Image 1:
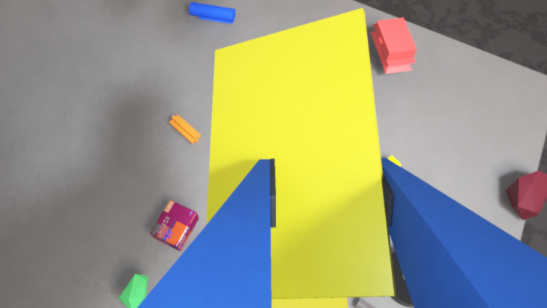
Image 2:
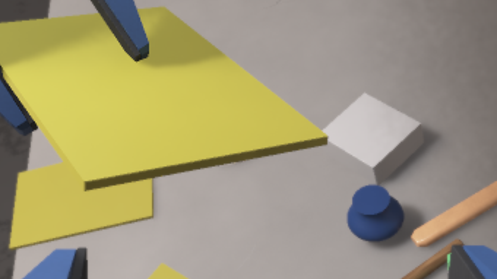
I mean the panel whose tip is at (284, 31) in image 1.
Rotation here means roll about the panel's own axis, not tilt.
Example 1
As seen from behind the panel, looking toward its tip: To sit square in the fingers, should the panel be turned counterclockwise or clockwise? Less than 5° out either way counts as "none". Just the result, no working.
clockwise
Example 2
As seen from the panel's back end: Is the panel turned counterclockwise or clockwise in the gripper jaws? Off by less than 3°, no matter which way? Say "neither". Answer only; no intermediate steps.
counterclockwise
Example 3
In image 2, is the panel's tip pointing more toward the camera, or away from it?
toward
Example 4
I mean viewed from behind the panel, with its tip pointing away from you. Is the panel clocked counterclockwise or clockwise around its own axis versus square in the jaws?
counterclockwise
